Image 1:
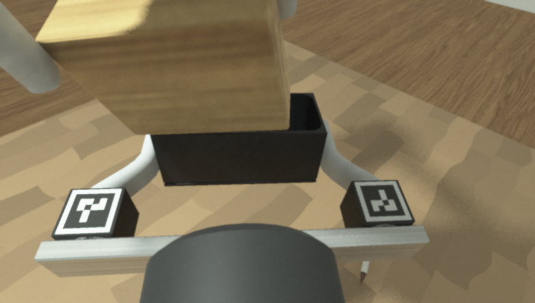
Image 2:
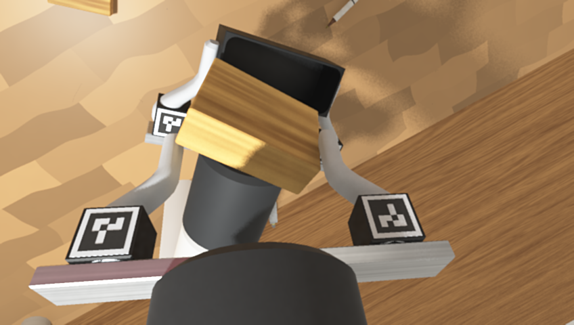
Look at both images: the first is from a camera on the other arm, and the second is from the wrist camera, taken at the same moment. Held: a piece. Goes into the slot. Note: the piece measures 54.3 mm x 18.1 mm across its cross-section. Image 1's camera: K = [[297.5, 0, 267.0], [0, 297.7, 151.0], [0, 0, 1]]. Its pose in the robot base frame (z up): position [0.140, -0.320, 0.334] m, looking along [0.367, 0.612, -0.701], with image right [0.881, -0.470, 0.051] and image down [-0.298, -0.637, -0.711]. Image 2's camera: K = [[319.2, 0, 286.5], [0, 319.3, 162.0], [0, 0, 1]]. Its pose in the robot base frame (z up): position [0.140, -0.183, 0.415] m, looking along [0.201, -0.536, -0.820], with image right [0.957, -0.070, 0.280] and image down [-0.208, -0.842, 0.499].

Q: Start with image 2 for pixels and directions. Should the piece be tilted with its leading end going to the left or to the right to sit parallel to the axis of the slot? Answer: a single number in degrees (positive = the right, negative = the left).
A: -18.9
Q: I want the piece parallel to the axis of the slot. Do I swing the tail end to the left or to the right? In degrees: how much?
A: Right, 18.9 degrees
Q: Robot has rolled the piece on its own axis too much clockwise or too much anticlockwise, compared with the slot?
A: clockwise
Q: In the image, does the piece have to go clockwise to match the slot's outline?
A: No.
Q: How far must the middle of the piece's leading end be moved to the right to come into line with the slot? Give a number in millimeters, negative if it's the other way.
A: +12.9
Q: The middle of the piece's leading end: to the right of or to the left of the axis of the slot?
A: Left
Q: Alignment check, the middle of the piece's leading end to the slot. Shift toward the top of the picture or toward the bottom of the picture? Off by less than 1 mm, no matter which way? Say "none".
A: Up
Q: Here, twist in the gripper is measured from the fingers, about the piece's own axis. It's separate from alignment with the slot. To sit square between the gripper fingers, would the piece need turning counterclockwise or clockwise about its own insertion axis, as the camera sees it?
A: Counterclockwise
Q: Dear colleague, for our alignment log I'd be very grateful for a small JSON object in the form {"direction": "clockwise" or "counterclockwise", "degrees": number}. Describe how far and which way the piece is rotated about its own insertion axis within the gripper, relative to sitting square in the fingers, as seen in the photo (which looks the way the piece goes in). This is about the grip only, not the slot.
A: {"direction": "clockwise", "degrees": 27.2}
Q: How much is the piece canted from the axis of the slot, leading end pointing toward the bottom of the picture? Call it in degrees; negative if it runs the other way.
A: -12.5
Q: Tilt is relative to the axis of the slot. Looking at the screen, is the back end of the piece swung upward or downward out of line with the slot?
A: downward
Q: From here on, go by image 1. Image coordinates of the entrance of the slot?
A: (240, 111)
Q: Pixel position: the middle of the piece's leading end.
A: (212, 111)
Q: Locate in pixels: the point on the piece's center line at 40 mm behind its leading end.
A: (154, 10)
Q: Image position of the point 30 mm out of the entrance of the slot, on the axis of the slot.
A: (239, 35)
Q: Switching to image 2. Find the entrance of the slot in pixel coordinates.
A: (282, 79)
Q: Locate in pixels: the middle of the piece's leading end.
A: (261, 100)
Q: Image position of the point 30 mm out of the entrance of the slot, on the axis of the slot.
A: (301, 96)
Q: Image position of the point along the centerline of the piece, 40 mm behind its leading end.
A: (250, 153)
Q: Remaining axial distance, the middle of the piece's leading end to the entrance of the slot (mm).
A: 7.8 mm
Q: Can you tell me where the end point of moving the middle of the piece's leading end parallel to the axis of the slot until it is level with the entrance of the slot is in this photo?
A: (257, 95)
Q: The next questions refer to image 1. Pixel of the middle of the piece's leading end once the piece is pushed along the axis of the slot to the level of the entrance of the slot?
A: (213, 128)
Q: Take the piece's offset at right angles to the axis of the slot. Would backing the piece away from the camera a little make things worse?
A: No
